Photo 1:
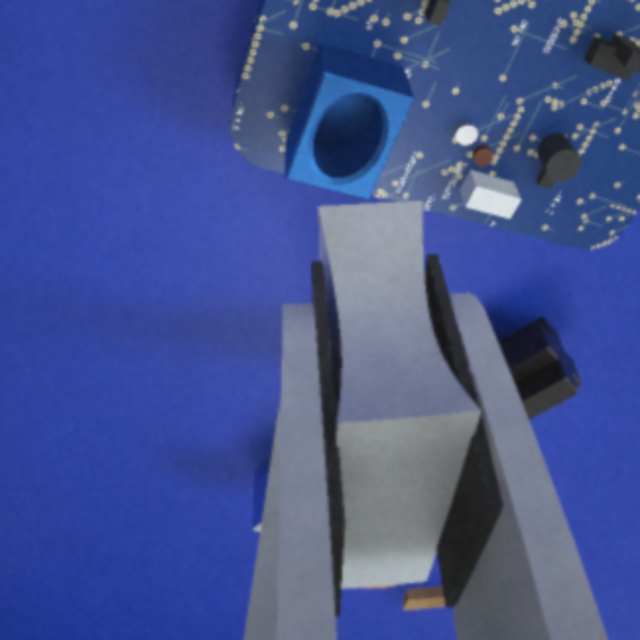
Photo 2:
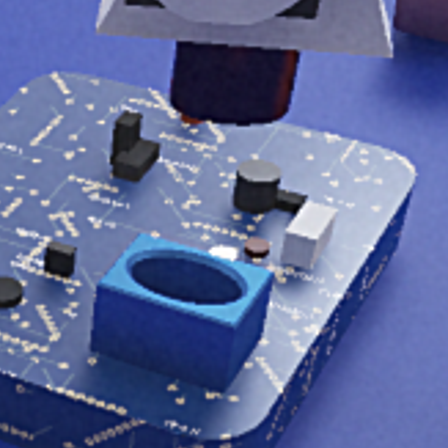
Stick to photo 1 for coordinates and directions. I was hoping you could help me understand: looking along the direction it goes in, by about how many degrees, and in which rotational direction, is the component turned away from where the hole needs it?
19° counterclockwise
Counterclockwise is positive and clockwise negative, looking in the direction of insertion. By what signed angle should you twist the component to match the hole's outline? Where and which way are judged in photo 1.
-19°
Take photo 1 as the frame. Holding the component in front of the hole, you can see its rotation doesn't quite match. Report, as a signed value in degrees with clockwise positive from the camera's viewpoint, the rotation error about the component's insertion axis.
-19 degrees
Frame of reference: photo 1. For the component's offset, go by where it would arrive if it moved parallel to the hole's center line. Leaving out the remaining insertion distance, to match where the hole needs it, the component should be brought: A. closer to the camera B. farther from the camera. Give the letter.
A
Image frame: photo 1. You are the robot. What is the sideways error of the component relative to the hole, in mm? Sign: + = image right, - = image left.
-0.9 mm
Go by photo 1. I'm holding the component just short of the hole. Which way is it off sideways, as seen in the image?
Left.
